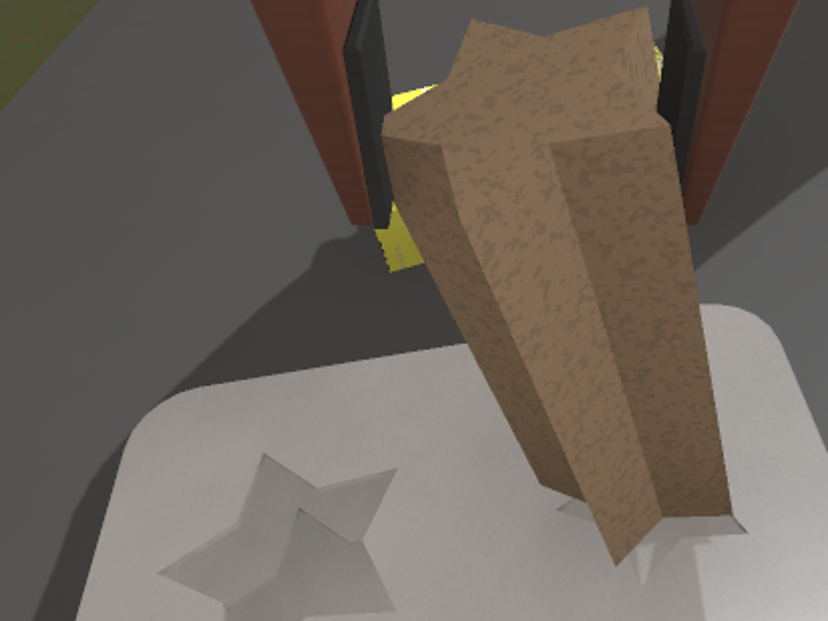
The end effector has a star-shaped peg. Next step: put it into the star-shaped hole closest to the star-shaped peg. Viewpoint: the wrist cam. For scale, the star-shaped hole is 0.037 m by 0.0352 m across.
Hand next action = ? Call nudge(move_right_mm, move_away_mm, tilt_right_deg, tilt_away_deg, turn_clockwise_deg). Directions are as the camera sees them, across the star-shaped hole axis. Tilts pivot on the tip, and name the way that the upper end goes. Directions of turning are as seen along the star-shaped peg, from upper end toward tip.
nudge(2.4, 0.5, 7, 4, -6)
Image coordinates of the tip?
[639, 471]
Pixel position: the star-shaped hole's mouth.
[653, 494]
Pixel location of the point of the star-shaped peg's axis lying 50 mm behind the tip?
[584, 301]
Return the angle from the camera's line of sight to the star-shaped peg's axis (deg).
30.2°
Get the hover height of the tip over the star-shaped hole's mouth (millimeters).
9.2 mm
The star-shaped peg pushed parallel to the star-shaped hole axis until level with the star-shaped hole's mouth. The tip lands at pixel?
[641, 497]
